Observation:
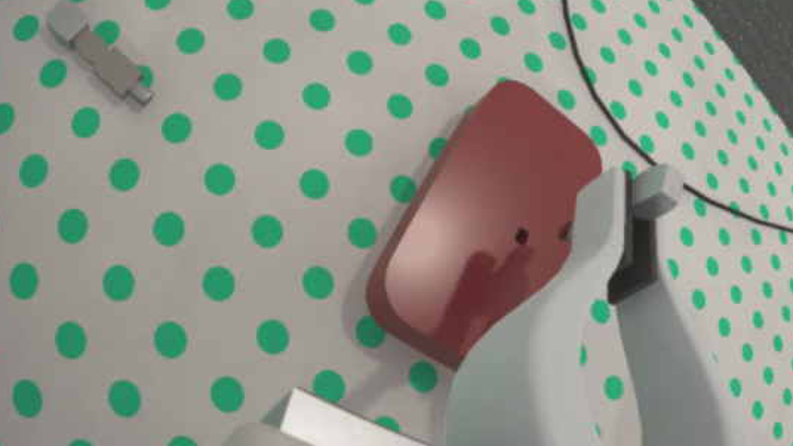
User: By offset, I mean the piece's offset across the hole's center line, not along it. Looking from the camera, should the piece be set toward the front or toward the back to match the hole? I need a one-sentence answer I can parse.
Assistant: It should be set toward the front.

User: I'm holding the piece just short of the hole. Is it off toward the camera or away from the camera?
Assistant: It's off away from the camera.

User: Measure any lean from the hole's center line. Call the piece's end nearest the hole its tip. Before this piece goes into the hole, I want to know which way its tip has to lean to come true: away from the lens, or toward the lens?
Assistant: Toward the lens

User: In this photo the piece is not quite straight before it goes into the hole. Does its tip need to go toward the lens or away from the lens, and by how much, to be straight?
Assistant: Toward the lens, 3°

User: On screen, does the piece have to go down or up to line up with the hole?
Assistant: Up
